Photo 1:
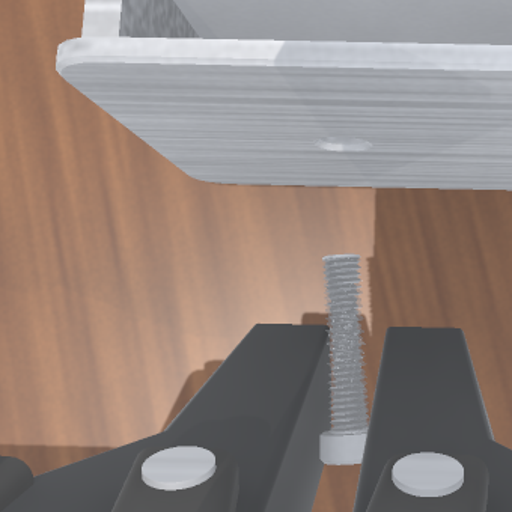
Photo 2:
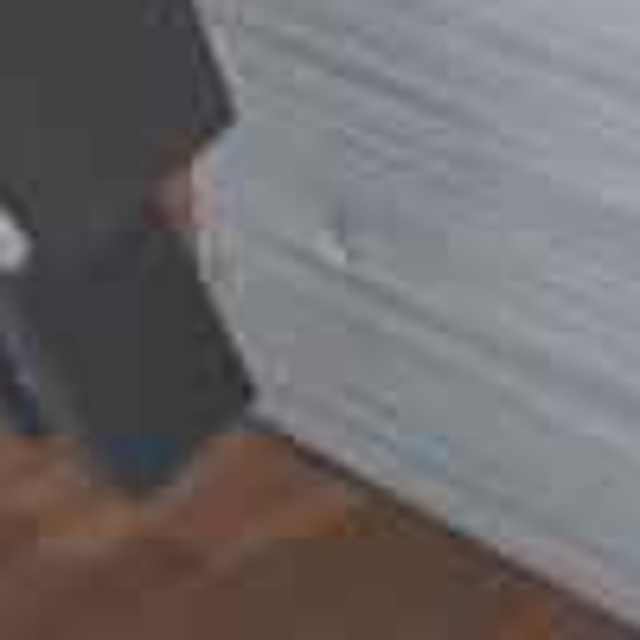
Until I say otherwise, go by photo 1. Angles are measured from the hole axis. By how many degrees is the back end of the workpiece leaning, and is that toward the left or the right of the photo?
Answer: 5°, toward the right.
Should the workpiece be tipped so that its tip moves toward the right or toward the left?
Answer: Its tip should move toward the right.
